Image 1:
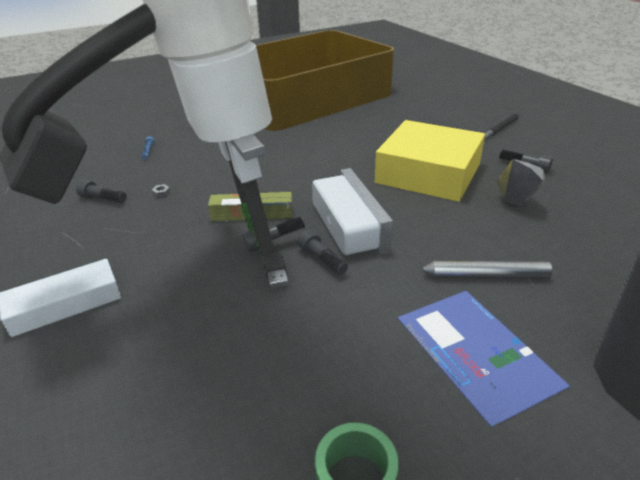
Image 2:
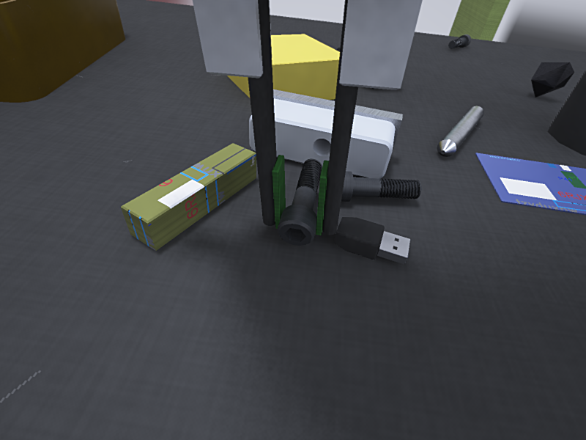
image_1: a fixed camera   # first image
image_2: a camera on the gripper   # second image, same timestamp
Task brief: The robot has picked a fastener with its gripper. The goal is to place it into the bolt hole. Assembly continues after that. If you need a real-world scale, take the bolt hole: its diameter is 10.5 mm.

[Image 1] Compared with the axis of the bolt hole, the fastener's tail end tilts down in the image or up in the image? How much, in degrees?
Down, 8.6°
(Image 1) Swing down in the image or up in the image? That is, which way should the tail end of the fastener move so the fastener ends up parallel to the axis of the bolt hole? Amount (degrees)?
Up, 8.6°
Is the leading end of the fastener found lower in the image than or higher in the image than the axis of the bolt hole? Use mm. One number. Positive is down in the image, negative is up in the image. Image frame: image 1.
0
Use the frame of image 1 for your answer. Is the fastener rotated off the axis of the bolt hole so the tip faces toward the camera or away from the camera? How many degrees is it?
Away, 1.1°
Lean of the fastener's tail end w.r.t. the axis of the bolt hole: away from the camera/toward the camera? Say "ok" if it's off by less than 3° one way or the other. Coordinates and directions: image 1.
ok
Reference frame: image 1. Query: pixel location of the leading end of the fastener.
(302, 222)
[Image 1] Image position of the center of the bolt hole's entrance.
(328, 216)
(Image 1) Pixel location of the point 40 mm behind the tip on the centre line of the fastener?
(253, 240)
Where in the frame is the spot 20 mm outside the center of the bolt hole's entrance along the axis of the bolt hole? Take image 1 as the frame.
(303, 221)
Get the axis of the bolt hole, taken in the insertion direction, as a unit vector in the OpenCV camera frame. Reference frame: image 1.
[0.95, -0.20, 0.23]
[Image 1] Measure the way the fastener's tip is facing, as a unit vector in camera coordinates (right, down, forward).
[0.91, -0.34, 0.24]
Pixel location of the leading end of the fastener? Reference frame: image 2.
(312, 166)
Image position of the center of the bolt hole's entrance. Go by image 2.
(322, 147)
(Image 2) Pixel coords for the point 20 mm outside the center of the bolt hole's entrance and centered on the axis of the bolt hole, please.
(313, 165)
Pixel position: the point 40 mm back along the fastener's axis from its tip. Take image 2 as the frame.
(297, 224)
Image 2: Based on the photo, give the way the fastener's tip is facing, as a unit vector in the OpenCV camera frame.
[0.20, -0.72, 0.66]
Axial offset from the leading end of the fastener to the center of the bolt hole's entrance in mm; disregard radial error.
21 mm
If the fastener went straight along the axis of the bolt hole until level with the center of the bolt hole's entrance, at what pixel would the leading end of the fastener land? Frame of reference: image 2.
(321, 147)
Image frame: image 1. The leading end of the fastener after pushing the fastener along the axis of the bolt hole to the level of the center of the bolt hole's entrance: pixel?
(328, 216)
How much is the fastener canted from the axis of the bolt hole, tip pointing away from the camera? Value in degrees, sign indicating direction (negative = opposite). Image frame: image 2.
-4.7
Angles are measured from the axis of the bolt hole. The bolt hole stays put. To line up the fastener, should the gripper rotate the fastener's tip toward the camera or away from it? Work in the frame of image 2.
Rotate the tip 4.7° away from the camera.
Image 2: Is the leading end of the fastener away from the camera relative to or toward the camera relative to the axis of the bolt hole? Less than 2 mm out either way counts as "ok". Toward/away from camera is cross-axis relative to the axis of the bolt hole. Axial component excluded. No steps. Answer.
ok
